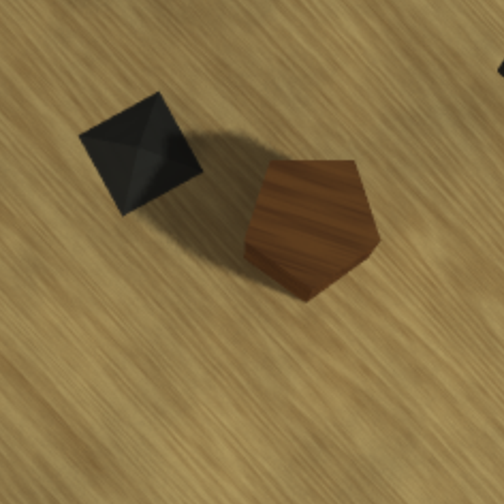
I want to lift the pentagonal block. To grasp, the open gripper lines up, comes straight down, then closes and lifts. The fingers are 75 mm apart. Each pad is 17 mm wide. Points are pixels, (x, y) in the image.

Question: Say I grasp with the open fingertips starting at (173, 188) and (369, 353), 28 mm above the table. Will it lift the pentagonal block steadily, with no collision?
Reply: Yes.
